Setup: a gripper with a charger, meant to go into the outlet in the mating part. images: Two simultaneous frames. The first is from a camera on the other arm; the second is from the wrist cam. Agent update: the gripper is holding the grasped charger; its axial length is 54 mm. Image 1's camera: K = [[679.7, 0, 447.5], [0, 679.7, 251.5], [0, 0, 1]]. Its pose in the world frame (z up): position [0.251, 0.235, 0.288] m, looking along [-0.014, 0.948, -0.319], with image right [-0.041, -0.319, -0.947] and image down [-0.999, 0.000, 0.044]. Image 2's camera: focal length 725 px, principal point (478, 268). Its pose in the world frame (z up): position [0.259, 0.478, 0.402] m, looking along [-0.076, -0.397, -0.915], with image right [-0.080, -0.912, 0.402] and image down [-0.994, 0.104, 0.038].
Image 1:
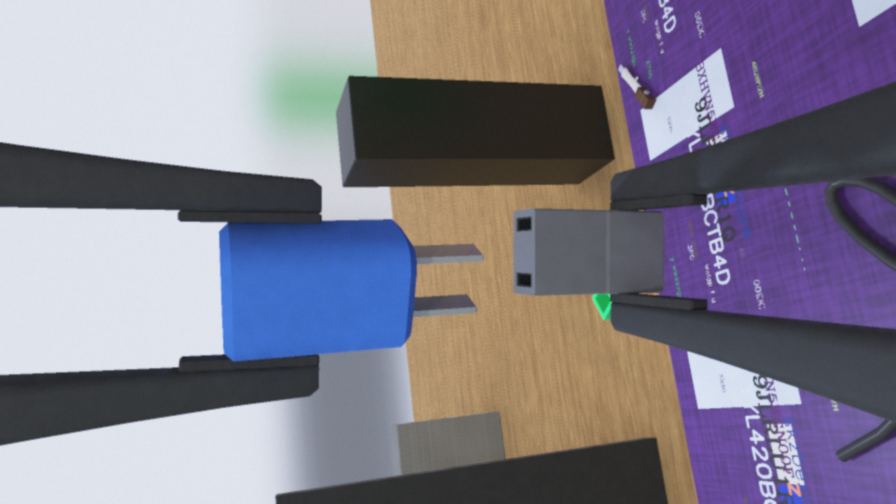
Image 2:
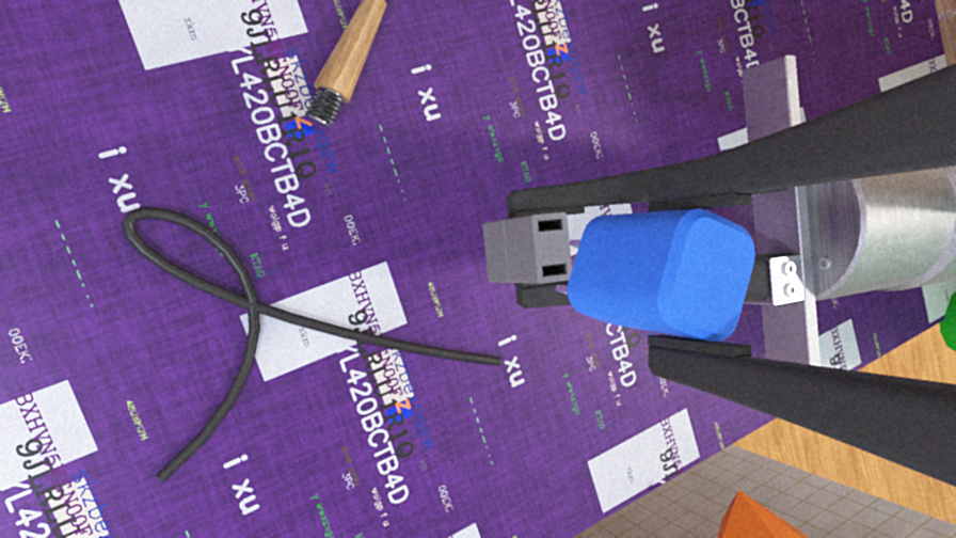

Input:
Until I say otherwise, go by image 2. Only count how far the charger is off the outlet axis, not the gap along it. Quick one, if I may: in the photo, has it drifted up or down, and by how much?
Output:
Down, 6 mm
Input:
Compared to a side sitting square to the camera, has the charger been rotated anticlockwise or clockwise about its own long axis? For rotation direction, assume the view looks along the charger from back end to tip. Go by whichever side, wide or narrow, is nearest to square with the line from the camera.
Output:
Clockwise
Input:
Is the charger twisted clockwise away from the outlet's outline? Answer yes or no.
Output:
Yes
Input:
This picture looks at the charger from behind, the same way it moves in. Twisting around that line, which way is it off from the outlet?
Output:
Clockwise.
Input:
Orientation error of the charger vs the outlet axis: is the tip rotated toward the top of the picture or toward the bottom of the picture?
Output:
Up
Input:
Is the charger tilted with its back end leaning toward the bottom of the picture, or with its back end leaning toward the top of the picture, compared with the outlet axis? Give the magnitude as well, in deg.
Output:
2.1° down
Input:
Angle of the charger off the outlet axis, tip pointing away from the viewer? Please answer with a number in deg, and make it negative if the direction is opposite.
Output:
-0.1
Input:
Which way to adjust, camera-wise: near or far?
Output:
Far.
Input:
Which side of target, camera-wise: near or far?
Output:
Near.
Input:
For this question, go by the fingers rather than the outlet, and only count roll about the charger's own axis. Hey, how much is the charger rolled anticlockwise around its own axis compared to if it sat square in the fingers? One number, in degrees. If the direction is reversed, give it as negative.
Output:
-17.7
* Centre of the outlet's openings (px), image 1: (523, 251)
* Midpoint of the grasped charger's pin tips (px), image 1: (476, 278)
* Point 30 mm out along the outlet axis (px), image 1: (395, 251)
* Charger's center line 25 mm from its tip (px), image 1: (366, 283)
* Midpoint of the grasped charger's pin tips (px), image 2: (571, 268)
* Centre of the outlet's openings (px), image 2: (552, 247)
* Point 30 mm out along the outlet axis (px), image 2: (613, 243)
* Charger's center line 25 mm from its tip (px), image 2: (627, 271)
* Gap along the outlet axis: 11 mm
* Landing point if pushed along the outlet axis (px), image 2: (550, 268)
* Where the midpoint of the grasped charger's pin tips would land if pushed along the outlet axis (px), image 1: (521, 277)
